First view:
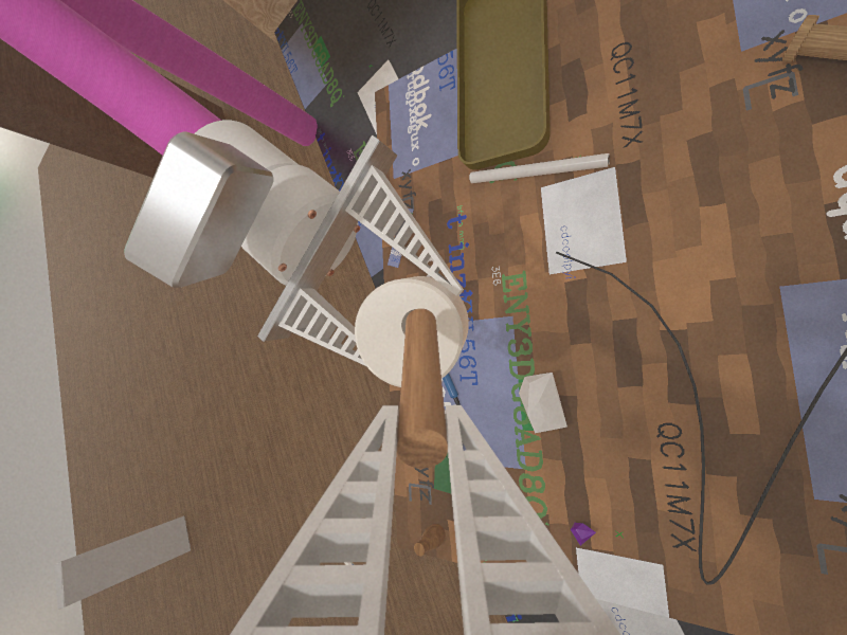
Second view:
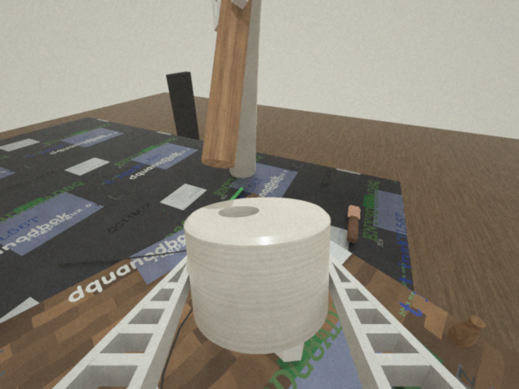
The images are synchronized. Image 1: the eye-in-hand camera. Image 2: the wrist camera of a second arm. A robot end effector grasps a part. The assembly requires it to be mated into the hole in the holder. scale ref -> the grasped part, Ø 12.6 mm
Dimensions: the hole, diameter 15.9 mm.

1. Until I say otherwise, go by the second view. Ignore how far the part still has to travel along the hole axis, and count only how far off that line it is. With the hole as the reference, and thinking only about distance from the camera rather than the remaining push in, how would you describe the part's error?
Further from the camera than the target
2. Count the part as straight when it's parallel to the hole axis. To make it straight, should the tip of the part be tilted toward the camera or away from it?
The tip should be tilted 18° away from the camera.
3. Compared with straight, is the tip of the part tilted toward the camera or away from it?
The tip is tilted 18° toward the camera.
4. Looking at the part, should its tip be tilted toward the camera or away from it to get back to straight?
away
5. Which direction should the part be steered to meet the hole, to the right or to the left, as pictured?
It should be steered to the right.
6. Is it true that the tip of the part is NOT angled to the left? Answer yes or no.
no
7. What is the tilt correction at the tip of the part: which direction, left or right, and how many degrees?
Right, 10°
